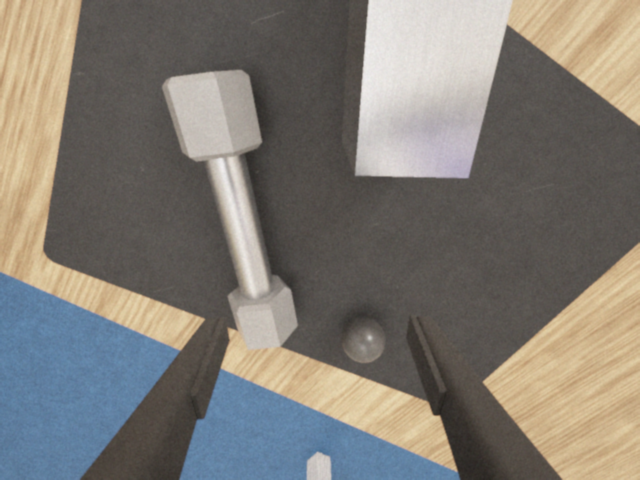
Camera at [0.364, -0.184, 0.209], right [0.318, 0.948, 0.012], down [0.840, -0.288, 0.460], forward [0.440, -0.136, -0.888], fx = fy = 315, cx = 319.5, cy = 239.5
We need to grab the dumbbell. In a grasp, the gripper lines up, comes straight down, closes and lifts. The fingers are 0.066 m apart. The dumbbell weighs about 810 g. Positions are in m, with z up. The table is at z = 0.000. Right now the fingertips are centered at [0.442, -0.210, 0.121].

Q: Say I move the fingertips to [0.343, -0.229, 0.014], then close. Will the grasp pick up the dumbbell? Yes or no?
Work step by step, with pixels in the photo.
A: Open fingertips: [161, 64] and [284, 64]
Their height above the table: 0.014 m
Way in: clear.
The fingers overlap it by 0.025 m from their tips.
They only catch its edge, so the first finger pushes it aside.
Answer: No

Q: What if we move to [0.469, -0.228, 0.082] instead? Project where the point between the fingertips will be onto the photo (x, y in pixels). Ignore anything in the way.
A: [300, 320]

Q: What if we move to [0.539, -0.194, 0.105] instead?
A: [402, 427]

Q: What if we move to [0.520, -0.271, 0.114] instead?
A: [254, 455]

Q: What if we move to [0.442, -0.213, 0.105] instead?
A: [310, 301]
